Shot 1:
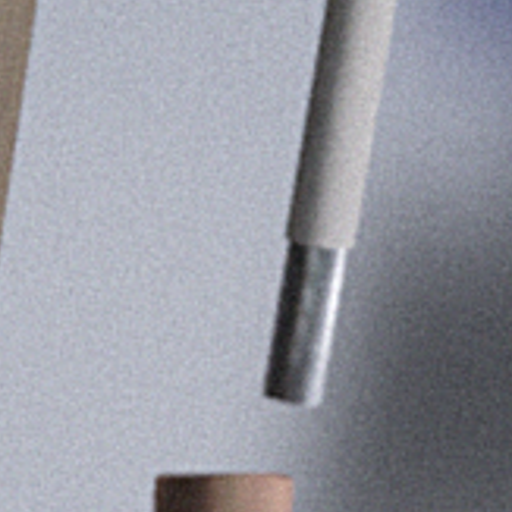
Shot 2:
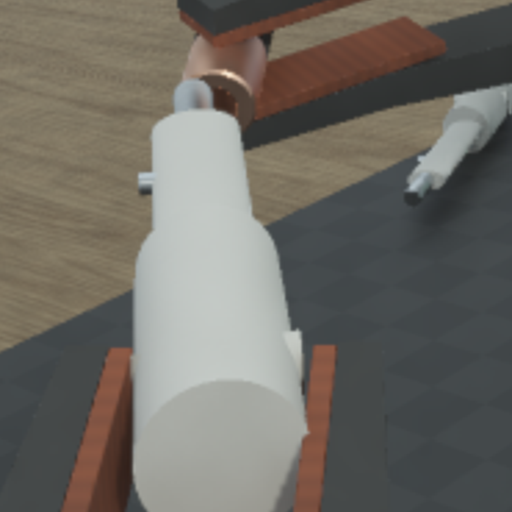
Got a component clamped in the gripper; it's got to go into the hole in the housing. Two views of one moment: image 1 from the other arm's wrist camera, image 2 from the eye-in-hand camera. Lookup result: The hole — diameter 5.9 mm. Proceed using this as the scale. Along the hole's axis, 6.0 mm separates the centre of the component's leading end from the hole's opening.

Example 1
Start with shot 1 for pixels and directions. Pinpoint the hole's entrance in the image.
[224, 473]
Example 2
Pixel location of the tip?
[291, 399]
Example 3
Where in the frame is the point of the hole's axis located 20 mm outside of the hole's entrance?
[233, 228]
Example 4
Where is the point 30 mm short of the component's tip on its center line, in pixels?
[353, 44]
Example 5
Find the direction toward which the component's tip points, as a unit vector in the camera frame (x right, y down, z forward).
[-0.16, 0.98, -0.09]
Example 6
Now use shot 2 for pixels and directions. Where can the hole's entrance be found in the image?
[215, 107]
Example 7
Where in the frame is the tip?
[192, 96]
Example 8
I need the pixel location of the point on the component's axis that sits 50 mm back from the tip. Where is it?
[205, 253]
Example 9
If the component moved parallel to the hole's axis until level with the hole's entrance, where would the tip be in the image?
[198, 75]
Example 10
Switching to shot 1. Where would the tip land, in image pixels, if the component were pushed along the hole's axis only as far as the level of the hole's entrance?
[289, 474]
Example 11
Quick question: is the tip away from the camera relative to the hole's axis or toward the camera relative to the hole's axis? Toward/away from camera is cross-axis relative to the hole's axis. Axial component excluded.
Away
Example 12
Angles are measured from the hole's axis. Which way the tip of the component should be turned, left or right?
It should be turned to the right.
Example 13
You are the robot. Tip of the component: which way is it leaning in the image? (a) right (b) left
b
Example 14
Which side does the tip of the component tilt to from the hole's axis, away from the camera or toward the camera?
Away
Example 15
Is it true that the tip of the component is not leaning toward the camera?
Yes
